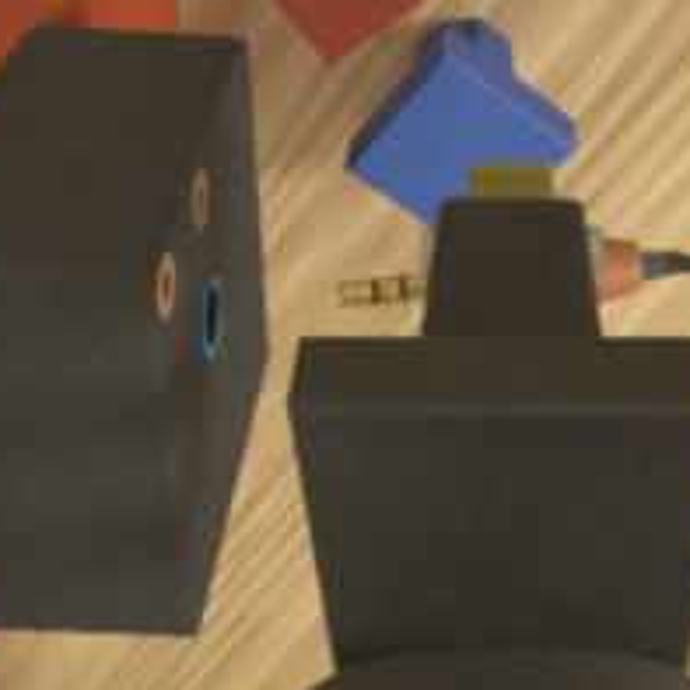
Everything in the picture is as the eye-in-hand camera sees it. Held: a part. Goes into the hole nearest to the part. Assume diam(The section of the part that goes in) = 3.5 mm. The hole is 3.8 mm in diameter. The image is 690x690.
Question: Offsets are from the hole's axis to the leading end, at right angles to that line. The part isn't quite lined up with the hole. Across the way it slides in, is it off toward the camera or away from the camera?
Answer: toward

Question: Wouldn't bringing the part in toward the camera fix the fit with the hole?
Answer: No

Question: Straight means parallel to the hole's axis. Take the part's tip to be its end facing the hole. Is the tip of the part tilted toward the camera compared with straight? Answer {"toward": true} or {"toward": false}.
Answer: {"toward": true}

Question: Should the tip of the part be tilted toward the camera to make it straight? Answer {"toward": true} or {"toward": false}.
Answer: {"toward": false}

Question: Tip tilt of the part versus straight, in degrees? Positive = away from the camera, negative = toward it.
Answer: -4°

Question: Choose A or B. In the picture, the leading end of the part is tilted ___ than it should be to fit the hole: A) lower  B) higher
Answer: A
